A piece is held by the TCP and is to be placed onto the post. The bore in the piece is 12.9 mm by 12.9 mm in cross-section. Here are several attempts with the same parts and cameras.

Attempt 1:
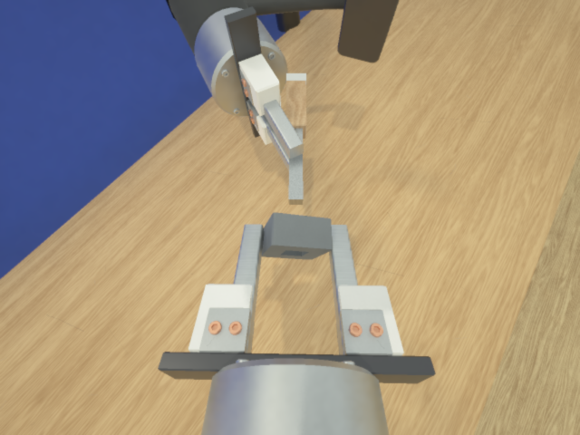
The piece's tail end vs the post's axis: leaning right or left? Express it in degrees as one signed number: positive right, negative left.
0
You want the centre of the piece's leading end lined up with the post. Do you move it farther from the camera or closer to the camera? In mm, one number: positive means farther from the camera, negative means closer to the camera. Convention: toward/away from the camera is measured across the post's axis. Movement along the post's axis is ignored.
3.1
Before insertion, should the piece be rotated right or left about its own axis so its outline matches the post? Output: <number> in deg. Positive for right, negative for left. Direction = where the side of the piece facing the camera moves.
-17
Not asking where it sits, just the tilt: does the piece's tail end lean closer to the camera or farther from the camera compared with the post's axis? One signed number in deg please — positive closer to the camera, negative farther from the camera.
0
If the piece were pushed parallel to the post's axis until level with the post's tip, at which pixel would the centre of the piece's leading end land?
[294, 200]
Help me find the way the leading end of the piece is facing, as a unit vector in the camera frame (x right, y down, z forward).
[0.01, -0.94, 0.34]
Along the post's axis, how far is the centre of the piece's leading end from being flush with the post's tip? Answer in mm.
15.2 mm

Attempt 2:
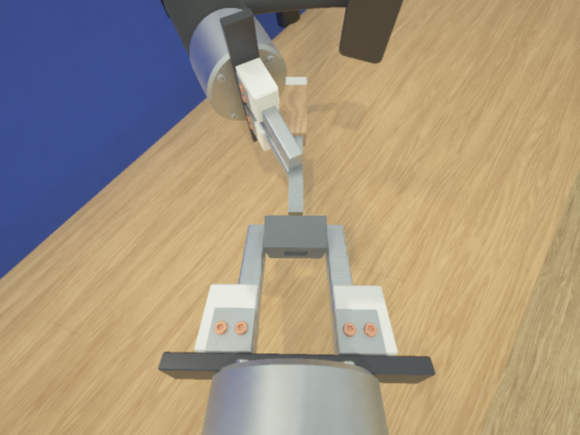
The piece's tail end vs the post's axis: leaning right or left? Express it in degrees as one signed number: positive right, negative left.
0
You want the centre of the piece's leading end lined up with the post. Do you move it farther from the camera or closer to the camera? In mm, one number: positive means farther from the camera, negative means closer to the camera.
0.0
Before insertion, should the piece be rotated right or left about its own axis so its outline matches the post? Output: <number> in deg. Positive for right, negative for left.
0
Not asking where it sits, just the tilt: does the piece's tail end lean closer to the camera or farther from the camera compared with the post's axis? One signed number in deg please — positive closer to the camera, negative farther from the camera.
0
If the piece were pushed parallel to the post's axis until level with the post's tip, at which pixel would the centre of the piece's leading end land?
[295, 214]
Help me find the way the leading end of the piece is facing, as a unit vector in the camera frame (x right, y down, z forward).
[0.01, -0.95, 0.32]
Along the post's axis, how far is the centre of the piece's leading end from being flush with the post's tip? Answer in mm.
6.1 mm

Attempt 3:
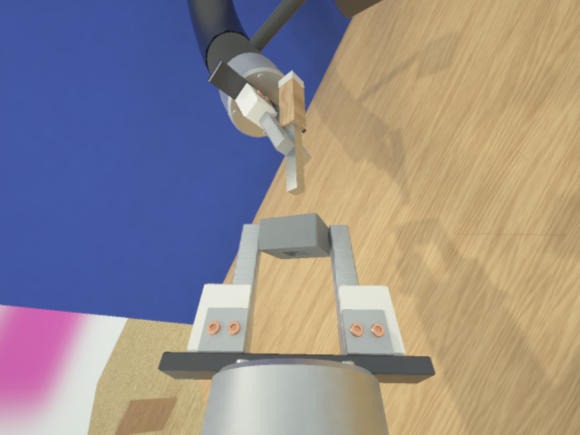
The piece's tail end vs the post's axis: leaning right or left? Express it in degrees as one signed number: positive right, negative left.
-3
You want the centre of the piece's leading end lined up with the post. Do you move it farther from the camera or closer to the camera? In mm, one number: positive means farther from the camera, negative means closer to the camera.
9.9
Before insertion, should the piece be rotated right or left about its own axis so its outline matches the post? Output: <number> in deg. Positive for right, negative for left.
-20
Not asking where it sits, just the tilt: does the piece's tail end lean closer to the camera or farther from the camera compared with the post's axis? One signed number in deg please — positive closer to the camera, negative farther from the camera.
-2
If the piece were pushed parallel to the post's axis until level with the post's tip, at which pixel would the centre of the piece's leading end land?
[295, 184]
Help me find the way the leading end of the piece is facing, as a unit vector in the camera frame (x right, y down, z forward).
[0.01, -0.95, 0.32]
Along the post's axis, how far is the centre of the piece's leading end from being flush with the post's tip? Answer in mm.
26.0 mm

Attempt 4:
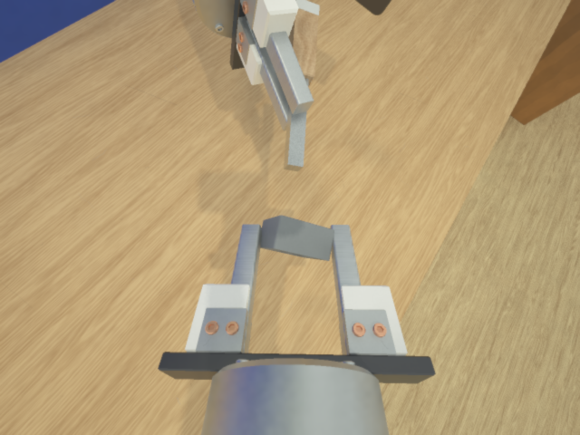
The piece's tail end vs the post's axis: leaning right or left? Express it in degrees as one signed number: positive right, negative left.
-8
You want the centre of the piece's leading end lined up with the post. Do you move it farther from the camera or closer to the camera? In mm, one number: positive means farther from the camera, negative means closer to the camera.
-12.5
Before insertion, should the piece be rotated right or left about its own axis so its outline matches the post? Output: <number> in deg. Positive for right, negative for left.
-6
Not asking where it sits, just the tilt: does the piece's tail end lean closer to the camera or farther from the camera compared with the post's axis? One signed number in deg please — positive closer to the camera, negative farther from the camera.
2
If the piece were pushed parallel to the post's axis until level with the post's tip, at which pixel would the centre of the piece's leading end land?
[300, 175]
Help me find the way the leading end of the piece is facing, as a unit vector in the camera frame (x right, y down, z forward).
[0.20, -0.96, 0.18]
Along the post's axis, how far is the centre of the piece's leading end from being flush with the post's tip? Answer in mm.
29.0 mm

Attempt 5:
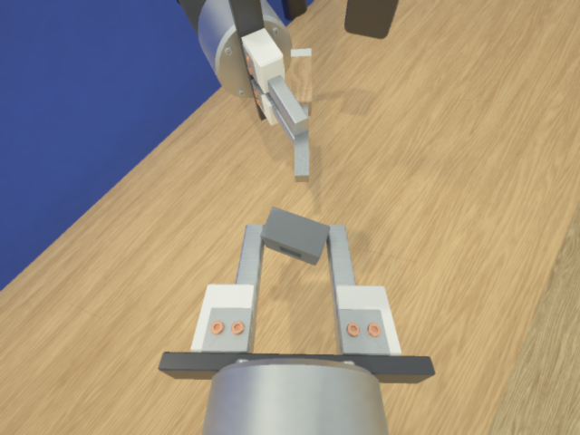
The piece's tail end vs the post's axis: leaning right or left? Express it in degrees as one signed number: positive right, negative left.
-20
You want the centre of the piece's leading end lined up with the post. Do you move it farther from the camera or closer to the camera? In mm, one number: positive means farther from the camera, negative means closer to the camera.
-4.0
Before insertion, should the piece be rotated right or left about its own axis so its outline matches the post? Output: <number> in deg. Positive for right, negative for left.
-3
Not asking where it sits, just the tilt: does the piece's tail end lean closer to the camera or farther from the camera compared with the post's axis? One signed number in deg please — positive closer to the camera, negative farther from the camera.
0
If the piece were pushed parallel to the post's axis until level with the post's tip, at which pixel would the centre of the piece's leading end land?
[300, 182]
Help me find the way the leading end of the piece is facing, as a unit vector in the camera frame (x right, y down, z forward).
[0.36, -0.89, 0.28]
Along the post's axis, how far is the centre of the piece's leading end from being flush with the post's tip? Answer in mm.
27.3 mm

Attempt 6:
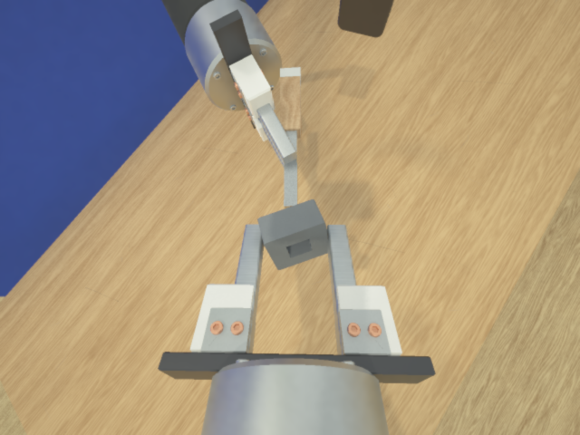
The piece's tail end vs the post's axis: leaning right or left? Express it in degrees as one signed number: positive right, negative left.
16
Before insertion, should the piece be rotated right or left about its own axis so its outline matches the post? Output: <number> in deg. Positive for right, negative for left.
3
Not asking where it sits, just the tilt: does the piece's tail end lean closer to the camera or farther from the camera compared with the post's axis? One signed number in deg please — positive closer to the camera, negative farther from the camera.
29
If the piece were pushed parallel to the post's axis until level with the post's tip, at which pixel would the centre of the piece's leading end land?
[291, 201]
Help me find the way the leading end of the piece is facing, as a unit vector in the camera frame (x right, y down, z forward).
[-0.27, -0.75, 0.60]
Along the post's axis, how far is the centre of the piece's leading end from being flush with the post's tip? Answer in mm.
13.6 mm

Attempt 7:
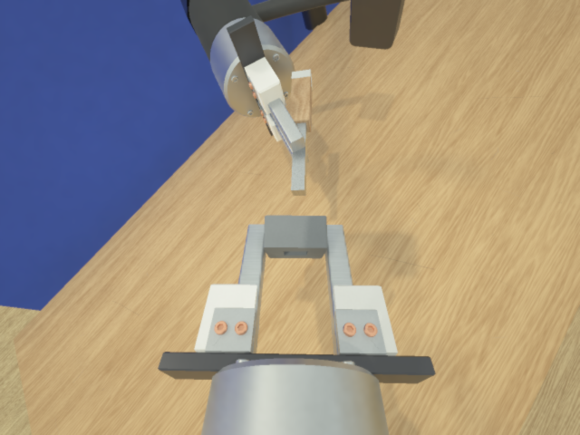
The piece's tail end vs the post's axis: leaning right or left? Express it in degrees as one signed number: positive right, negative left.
2
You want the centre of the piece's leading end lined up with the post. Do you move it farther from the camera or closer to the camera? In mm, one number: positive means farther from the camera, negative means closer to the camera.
9.2
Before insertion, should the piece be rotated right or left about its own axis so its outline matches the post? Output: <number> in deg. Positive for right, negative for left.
-10
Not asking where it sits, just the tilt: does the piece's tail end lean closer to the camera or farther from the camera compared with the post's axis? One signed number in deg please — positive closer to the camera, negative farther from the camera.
-1
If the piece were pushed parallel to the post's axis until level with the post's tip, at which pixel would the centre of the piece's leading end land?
[296, 186]
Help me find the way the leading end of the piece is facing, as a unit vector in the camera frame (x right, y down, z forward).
[0.01, -0.95, 0.32]
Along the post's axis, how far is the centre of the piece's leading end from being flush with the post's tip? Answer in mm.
24.2 mm

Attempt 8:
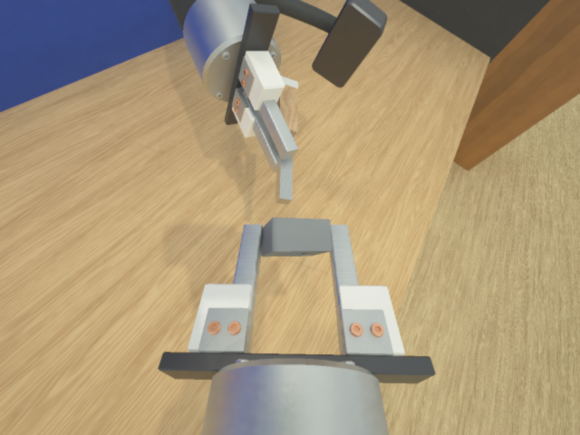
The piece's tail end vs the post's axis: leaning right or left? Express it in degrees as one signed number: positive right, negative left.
3
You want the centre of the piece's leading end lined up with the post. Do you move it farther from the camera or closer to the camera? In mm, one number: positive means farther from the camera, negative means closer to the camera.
13.2
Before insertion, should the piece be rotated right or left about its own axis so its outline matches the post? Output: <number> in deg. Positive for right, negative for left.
6
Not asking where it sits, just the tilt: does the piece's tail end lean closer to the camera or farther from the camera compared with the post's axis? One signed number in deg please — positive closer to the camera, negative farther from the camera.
-6
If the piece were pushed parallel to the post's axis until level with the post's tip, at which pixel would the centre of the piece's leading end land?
[293, 193]
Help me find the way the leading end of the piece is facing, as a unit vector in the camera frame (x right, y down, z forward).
[-0.04, -0.97, 0.23]
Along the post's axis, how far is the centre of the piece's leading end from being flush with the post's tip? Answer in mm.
19.7 mm
